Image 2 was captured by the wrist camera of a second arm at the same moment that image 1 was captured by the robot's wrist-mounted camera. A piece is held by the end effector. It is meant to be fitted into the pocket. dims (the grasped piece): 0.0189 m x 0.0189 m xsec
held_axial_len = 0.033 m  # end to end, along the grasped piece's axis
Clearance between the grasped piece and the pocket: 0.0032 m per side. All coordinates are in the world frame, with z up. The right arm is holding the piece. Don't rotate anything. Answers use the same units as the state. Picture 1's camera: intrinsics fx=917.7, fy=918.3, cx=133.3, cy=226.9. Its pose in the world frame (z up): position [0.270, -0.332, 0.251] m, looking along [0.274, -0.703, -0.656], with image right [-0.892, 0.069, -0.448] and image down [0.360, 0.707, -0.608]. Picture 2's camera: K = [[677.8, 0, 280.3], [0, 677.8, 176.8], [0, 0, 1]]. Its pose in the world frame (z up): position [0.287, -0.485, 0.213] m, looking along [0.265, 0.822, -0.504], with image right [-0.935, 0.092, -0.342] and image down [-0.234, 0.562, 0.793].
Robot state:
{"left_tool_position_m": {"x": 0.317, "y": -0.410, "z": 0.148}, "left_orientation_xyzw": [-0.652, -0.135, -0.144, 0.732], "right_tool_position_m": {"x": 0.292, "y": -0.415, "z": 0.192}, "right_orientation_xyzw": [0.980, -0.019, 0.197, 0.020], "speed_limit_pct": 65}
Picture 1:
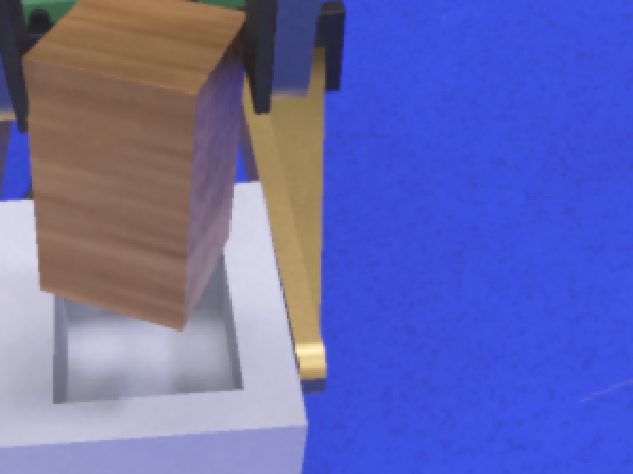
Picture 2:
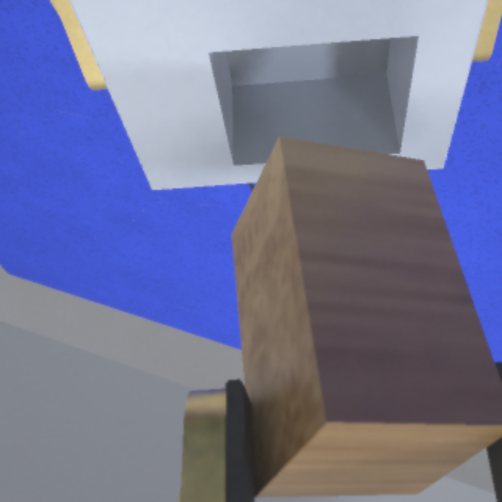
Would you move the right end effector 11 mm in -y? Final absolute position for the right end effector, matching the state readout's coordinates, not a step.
{"x": 0.292, "y": -0.426, "z": 0.192}
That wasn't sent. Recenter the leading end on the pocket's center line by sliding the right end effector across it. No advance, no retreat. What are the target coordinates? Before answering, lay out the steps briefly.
Now at {"x": 0.292, "y": -0.415, "z": 0.192}
Move by {"x": 0.000, "y": -0.001, "z": 0.000}
x: 0.292 + 0.000 = 0.292
y: -0.415 - 0.001 = -0.416
z: 0.192 + 0.000 = 0.192
So: {"x": 0.292, "y": -0.416, "z": 0.192}
